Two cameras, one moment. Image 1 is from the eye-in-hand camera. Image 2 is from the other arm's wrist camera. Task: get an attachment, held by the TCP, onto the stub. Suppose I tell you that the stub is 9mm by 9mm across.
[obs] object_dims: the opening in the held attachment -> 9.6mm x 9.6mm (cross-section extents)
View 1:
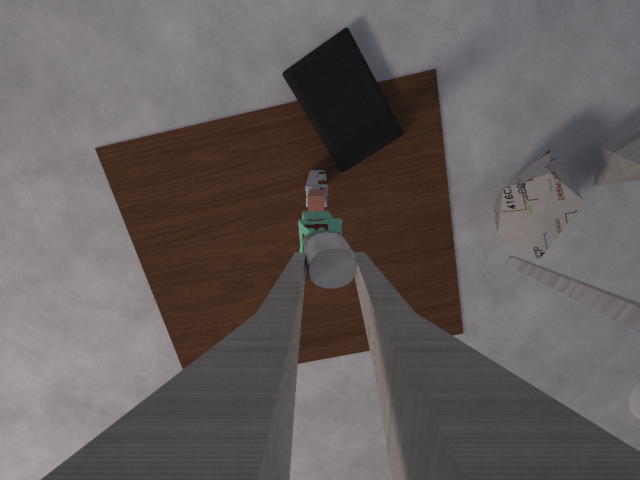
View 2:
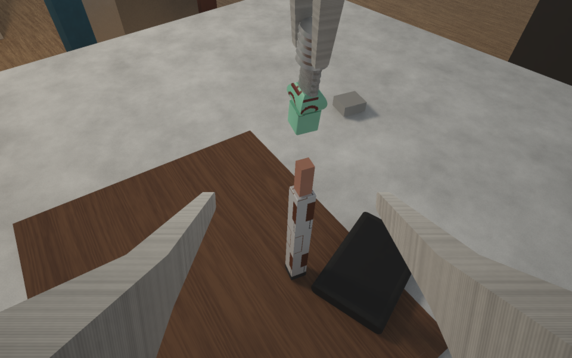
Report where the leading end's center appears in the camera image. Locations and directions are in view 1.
[315, 224]

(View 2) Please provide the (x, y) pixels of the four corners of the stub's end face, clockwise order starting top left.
[295, 160], [308, 157], [315, 166], [301, 170]

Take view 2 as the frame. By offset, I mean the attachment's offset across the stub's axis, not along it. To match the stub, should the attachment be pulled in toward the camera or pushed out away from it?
Pushed out

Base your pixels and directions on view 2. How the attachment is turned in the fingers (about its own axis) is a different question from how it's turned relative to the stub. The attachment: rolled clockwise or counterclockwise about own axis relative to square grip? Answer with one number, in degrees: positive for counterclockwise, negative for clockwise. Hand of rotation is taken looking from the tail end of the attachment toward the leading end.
0.0

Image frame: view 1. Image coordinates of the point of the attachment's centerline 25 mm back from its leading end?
[321, 239]

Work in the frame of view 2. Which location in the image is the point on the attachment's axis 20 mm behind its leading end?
[306, 95]

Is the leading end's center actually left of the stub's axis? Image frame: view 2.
Yes

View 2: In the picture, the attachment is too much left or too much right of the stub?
Too much left

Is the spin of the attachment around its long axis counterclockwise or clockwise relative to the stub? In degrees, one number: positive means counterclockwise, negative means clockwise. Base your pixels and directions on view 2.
0.0

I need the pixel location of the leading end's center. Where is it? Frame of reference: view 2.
[302, 125]

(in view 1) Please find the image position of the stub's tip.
[316, 204]

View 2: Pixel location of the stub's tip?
[305, 163]

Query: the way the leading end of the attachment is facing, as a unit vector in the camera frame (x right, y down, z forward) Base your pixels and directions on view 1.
[-0.11, -0.29, 0.95]

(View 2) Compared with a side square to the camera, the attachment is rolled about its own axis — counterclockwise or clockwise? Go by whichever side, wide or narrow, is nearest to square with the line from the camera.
Counterclockwise

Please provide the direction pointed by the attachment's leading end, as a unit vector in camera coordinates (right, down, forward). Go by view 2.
[-0.07, 0.61, 0.79]

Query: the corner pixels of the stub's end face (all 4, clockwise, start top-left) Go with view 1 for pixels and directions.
[308, 196], [324, 196], [324, 211], [308, 211]

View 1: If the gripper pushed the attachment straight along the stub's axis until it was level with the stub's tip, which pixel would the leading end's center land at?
[316, 210]

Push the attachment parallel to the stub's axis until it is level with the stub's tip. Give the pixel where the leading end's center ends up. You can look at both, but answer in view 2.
[299, 165]

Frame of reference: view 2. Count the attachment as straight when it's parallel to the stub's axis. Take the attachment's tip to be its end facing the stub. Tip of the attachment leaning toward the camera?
No

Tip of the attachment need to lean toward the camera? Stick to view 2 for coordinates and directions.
Yes

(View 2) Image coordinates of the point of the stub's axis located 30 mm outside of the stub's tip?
[308, 124]

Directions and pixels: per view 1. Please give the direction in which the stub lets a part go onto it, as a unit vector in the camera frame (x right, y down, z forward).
[0.00, -0.29, 0.96]

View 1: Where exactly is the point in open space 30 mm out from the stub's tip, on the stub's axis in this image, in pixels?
[315, 216]

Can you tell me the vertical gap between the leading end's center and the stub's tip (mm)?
31

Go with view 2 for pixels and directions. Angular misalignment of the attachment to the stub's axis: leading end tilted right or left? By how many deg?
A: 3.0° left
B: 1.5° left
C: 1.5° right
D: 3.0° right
A
